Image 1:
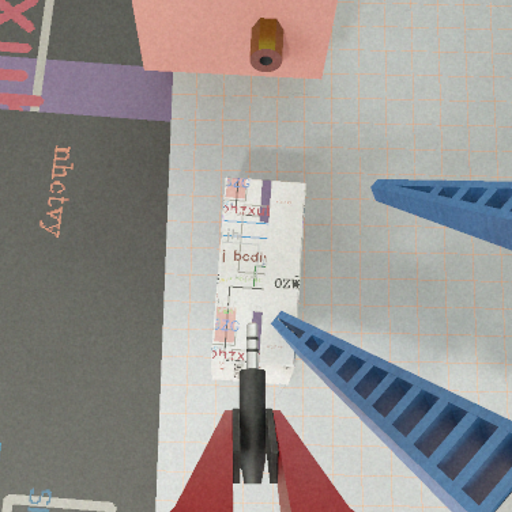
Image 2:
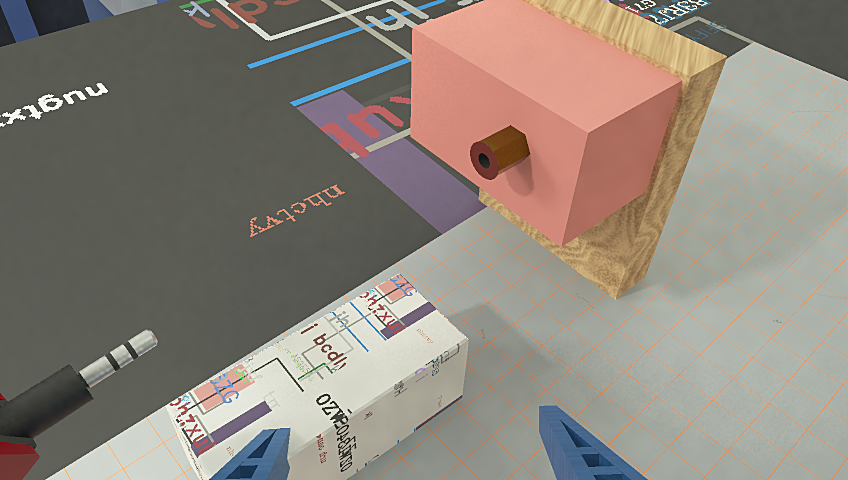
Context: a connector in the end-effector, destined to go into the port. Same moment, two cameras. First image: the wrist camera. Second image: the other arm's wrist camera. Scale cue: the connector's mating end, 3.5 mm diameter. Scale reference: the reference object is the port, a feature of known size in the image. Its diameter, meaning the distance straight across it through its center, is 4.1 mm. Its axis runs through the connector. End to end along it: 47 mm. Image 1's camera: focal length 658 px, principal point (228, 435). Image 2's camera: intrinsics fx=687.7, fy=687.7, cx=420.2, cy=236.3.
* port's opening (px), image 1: (265, 60)
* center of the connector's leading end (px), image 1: (252, 323)
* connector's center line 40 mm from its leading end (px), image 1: (252, 461)
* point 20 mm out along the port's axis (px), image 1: (262, 119)
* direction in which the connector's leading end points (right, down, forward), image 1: [0.00, -1.00, 0.09]
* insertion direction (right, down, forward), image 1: [0.05, -0.99, 0.15]
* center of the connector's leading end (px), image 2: (153, 335)
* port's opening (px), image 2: (484, 160)
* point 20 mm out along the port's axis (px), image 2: (421, 194)
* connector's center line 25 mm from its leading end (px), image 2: (19, 420)
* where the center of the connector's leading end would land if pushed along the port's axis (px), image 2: (483, 160)
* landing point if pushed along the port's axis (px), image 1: (265, 60)
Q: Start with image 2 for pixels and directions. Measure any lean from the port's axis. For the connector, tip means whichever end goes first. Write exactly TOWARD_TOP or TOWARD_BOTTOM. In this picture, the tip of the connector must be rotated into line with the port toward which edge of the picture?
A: TOWARD_BOTTOM
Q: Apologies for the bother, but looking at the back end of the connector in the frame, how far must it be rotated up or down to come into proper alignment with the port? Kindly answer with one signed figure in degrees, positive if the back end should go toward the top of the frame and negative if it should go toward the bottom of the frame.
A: +5°
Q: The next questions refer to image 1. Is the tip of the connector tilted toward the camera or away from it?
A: toward
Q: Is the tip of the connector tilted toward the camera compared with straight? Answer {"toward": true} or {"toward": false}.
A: {"toward": true}
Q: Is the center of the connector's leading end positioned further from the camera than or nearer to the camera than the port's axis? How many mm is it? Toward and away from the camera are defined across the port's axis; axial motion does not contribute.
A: 0 mm
